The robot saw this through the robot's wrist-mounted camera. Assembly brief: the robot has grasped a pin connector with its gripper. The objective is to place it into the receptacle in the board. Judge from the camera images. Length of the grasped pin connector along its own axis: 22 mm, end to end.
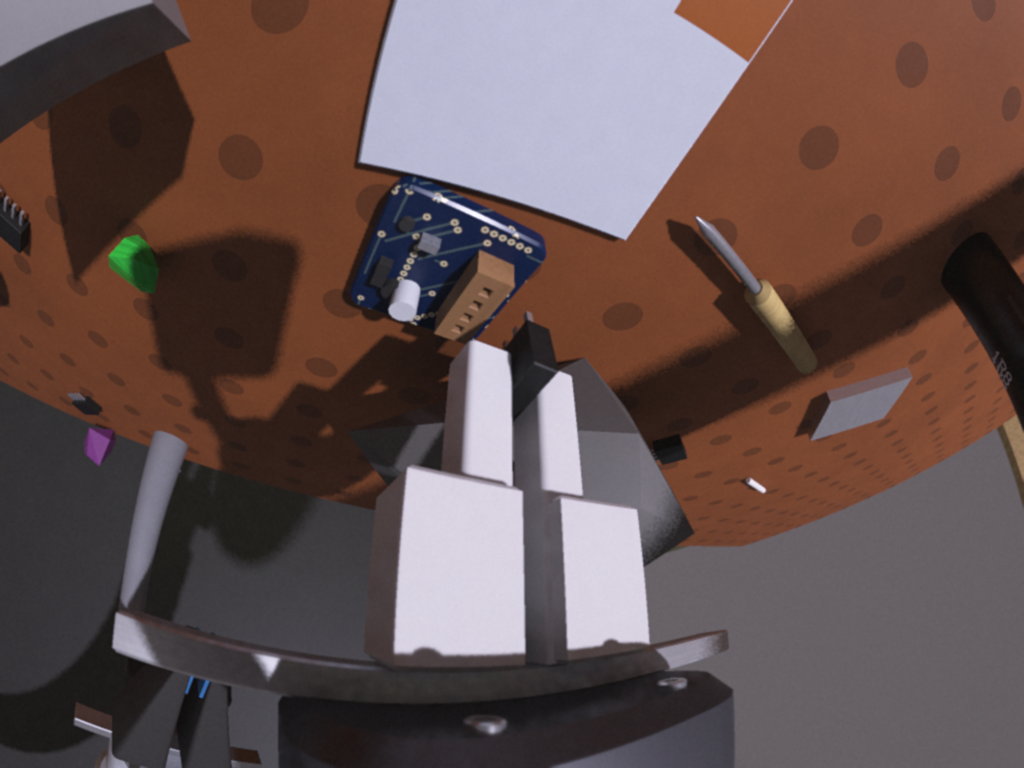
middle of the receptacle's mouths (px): (471, 311)
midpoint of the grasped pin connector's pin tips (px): (511, 335)
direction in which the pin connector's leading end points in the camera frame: [-0.08, -0.72, 0.69]
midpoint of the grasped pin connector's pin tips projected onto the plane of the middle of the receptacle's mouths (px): (511, 324)
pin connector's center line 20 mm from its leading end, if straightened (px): (511, 404)
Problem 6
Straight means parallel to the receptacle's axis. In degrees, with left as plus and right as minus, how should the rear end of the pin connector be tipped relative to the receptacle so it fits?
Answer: +3.3°
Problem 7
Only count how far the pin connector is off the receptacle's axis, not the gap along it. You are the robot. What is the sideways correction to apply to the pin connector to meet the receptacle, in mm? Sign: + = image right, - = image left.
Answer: -10.2 mm
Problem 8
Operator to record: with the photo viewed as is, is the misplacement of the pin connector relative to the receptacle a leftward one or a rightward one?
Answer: Rightward
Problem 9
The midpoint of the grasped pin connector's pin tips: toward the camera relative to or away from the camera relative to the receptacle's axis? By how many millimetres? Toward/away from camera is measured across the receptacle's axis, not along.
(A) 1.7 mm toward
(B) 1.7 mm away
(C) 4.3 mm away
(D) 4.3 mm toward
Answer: C
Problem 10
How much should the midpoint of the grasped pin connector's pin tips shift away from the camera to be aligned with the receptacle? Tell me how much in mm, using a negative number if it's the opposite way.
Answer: -4.3
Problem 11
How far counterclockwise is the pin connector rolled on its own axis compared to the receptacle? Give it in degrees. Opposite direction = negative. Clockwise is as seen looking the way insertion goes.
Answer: 0.0
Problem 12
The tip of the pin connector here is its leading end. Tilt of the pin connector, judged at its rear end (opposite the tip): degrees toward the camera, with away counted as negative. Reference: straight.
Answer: 10.5°
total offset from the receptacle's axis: 11.0 mm
